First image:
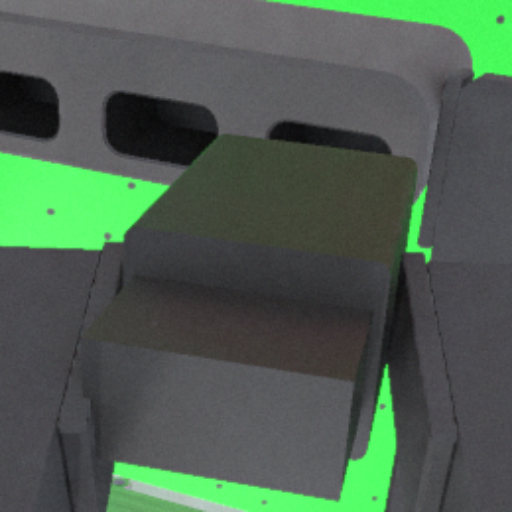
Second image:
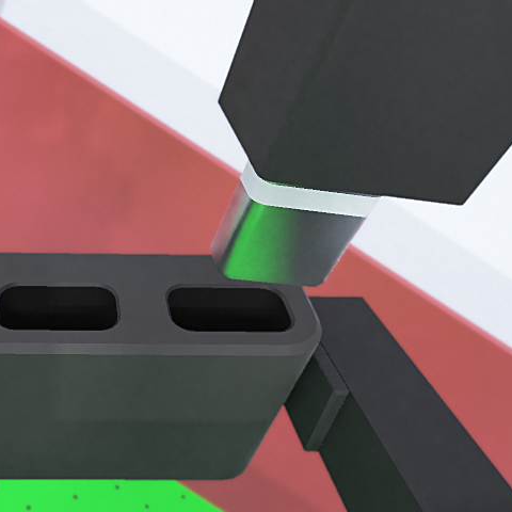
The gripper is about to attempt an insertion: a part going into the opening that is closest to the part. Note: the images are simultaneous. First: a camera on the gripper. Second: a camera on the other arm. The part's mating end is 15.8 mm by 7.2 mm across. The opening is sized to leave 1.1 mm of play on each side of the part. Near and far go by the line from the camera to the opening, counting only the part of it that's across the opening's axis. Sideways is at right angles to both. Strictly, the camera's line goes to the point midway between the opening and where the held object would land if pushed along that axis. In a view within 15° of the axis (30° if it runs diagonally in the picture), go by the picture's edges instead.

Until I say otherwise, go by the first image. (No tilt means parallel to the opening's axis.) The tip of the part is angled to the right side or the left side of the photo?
It is angled to the left side.
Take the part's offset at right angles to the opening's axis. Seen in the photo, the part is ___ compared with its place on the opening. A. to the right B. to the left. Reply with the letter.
A
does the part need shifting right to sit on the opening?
no
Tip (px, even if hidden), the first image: x=332, y=181
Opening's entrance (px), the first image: x=326, y=162
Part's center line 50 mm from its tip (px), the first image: x=245, y=355
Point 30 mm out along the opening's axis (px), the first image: x=252, y=236
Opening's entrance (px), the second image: x=228, y=306
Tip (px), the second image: x=264, y=266
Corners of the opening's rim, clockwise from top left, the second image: x=165, y=285, x=278, y=286, x=297, y=330, x=174, y=329
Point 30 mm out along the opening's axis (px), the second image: x=297, y=112
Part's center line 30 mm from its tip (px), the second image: x=391, y=36
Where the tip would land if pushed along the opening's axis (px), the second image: x=249, y=306
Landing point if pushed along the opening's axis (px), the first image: x=347, y=164
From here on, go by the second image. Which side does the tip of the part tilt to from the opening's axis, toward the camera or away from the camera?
Toward
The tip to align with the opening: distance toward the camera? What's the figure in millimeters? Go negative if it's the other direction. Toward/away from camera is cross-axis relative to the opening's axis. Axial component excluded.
+1.6
